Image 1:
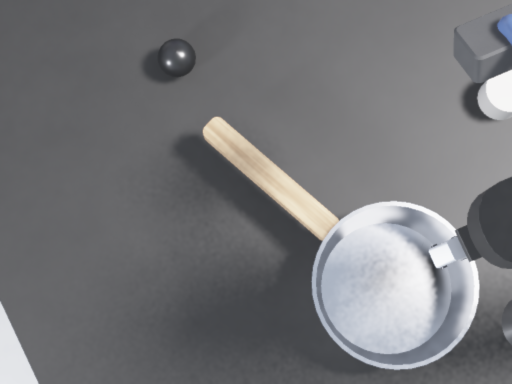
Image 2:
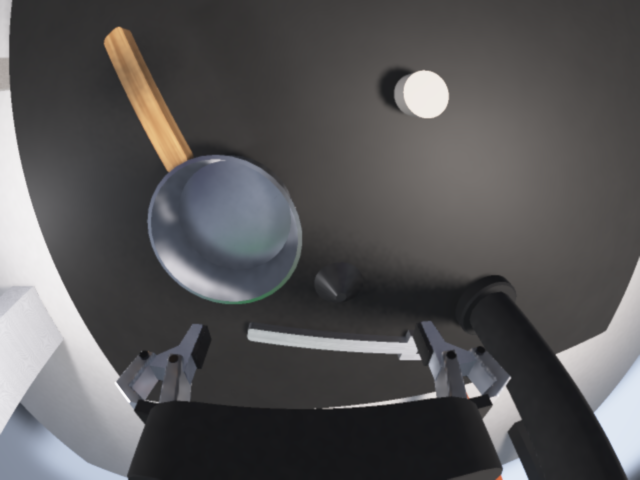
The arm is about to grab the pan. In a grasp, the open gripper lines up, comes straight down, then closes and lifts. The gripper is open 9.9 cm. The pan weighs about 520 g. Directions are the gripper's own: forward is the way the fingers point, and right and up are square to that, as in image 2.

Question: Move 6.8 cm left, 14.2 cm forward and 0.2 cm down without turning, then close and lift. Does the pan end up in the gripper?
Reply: No

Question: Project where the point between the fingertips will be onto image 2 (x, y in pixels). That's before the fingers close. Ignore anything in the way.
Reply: (236, 223)

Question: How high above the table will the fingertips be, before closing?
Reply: 2.6 cm

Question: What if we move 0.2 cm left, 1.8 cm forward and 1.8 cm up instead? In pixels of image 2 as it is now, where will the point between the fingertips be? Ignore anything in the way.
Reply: (307, 281)

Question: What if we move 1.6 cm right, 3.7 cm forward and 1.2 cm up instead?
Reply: (340, 271)
